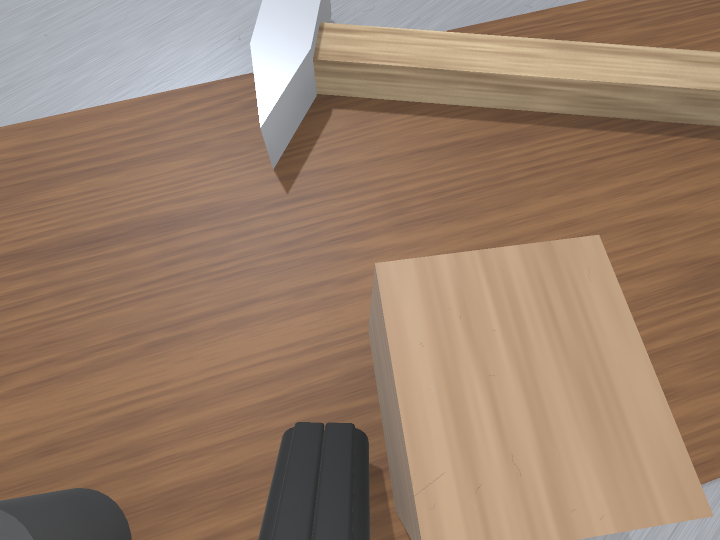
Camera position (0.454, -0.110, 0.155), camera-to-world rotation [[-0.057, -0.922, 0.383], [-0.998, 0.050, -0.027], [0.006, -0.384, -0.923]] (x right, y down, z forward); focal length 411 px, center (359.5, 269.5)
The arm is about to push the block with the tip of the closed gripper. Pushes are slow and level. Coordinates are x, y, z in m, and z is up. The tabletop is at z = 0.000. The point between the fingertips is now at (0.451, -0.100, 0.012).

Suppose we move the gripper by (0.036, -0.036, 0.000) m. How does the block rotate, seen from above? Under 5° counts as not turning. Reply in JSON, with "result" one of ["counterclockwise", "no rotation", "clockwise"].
{"result": "clockwise"}

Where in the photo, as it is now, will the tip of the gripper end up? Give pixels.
(425, 334)
